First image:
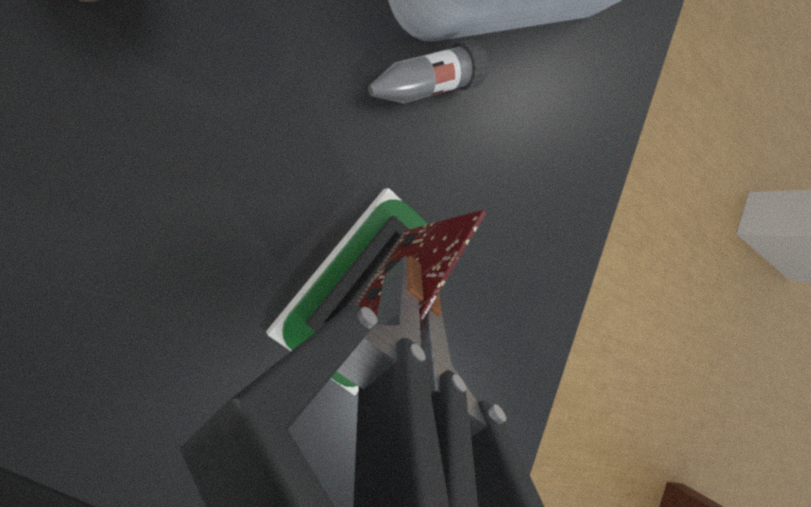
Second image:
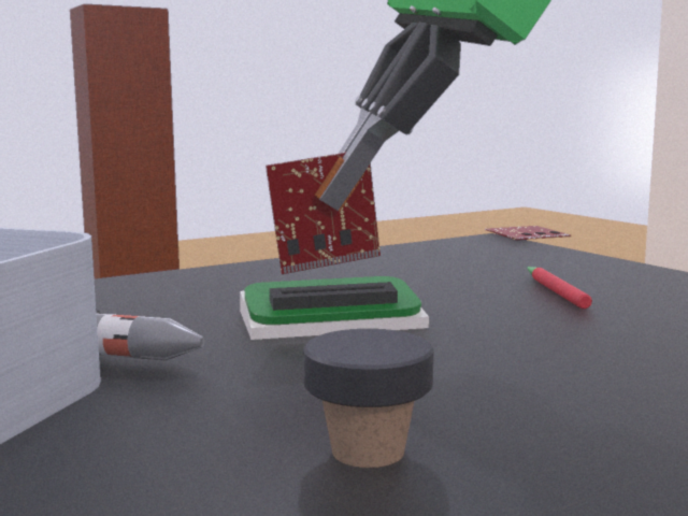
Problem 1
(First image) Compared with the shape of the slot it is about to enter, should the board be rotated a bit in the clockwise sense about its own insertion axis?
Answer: Yes
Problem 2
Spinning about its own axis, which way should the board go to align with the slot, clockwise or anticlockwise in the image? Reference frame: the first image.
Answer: It should go clockwise.
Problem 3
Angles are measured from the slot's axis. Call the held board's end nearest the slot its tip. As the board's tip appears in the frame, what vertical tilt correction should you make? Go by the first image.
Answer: Tip tilted up
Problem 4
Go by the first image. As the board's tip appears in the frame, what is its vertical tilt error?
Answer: Tip tilted down
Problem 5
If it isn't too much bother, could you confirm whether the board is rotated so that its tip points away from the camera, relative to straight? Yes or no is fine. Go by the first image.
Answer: No
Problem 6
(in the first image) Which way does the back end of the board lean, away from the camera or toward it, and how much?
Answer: Away from the camera, 4 degrees.
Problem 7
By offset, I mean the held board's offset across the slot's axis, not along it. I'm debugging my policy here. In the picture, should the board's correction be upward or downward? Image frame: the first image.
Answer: Downward
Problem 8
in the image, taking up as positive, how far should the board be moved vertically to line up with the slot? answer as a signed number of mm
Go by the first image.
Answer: -1 mm
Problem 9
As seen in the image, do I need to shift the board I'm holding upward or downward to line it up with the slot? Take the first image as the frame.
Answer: downward
